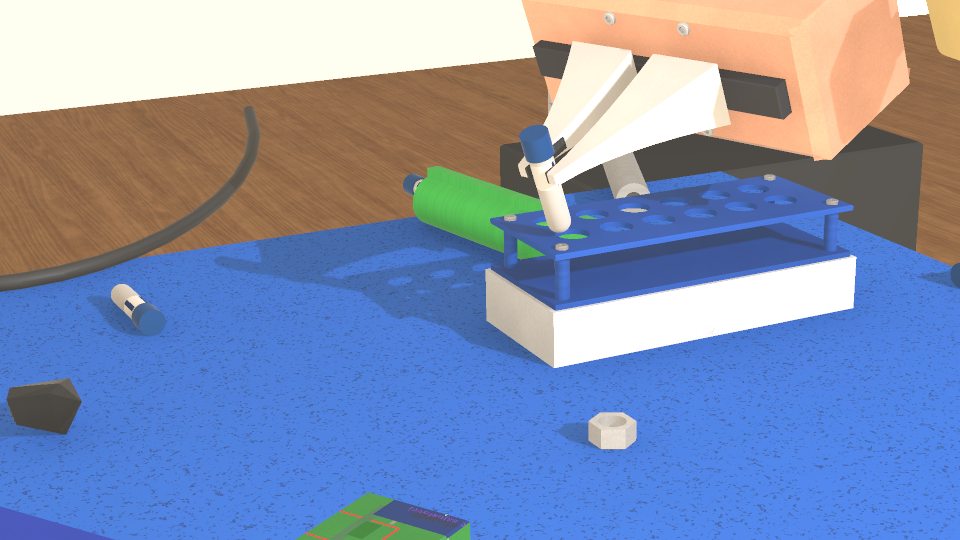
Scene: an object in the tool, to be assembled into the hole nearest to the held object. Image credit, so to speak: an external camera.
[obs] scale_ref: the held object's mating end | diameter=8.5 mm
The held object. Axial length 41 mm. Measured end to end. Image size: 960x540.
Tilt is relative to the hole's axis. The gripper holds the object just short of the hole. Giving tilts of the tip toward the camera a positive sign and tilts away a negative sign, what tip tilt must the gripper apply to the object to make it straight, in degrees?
+18°
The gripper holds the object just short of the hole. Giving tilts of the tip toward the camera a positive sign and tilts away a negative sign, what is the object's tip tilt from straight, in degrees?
-18°
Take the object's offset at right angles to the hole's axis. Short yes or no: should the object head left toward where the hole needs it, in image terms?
No
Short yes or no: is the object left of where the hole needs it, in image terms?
Yes
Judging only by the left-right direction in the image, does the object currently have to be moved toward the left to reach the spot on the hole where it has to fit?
No
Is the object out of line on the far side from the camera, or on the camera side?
On the camera side, 3 mm.
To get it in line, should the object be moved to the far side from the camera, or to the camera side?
To the far side from the camera, 3 mm.
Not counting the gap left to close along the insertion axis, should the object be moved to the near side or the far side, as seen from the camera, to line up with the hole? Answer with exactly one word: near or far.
far
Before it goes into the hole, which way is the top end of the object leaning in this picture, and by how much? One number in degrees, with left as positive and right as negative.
13°
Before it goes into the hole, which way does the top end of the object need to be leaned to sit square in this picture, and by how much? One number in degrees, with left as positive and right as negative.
-13°
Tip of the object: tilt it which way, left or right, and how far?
13° to the left
